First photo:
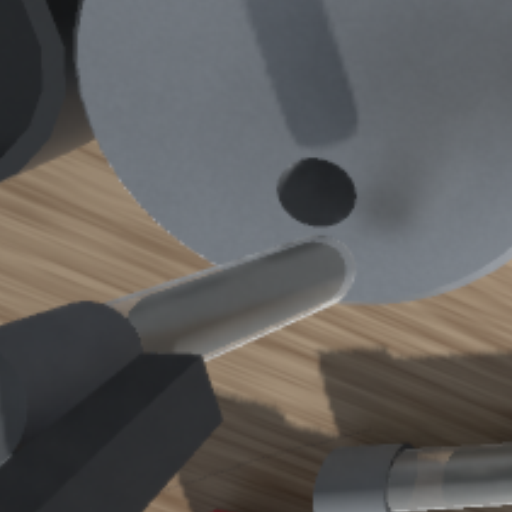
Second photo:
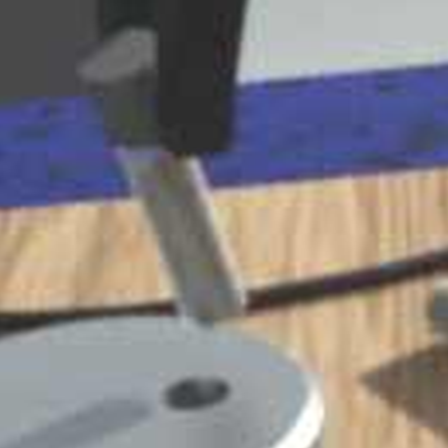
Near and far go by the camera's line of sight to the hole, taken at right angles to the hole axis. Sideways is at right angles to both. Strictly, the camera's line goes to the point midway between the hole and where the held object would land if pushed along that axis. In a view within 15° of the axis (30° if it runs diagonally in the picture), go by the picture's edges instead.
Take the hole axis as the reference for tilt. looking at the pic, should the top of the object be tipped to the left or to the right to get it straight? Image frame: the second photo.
right

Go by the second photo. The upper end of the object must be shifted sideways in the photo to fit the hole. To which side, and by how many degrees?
Right, 10°

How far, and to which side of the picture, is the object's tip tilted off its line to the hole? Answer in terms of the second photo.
10° to the right

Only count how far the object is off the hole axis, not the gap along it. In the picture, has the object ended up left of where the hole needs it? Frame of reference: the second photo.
No

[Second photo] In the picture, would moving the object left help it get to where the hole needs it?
Yes

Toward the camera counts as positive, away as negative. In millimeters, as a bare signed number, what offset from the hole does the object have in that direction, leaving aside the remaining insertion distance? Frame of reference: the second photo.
-6.1

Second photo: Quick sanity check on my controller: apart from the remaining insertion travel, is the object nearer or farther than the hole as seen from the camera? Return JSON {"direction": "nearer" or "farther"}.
{"direction": "farther"}

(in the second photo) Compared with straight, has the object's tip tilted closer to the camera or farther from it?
Farther from the camera.
